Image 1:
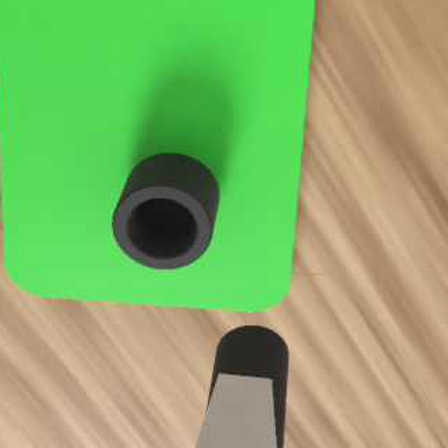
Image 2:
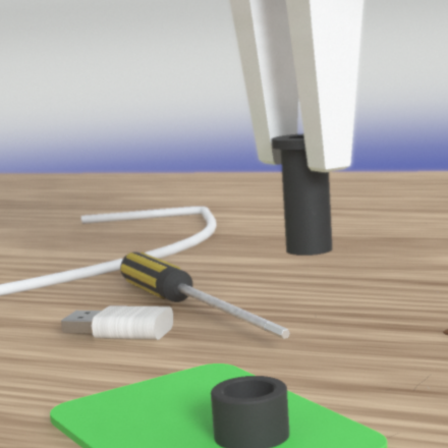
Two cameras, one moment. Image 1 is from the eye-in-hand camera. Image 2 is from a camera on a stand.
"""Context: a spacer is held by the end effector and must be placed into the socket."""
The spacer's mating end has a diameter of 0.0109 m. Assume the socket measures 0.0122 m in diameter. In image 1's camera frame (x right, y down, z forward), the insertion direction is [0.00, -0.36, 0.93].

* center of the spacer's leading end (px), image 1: (252, 354)
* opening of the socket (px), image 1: (162, 228)
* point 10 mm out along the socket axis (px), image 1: (152, 261)
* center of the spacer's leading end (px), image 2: (309, 250)
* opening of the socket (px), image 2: (248, 388)
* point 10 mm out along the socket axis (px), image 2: (245, 347)
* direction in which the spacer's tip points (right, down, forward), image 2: [0.06, 0.97, 0.23]
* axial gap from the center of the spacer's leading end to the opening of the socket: 29.8 mm
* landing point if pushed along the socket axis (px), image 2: (315, 371)
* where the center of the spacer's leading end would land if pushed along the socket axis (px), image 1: (265, 242)
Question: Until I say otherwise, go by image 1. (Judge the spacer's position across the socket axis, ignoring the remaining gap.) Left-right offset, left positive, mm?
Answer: -18.3 mm
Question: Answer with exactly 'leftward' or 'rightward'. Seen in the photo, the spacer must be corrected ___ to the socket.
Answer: leftward
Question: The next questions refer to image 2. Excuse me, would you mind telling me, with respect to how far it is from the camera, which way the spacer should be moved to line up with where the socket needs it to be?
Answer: Nearer the camera
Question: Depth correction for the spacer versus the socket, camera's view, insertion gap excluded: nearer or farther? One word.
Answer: nearer
